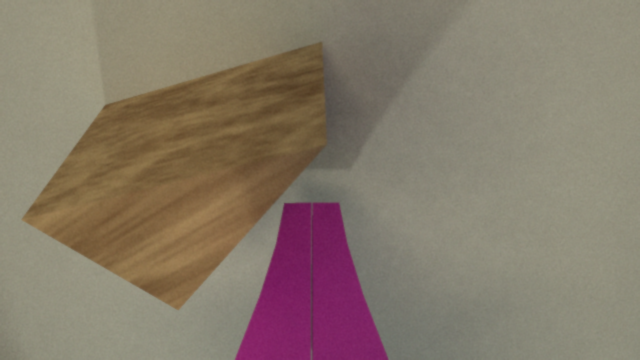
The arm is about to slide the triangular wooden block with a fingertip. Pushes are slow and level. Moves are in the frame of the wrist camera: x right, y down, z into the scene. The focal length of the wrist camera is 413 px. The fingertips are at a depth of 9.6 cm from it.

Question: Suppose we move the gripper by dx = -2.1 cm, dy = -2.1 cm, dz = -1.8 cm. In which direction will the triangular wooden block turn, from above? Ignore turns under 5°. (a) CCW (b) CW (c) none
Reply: a

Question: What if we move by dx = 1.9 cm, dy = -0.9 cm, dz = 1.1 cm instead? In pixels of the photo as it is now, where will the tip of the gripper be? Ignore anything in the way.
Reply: (383, 187)

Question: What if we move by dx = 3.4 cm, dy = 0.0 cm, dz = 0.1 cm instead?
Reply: (455, 226)

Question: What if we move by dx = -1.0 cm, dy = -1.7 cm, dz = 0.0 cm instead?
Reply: (270, 152)
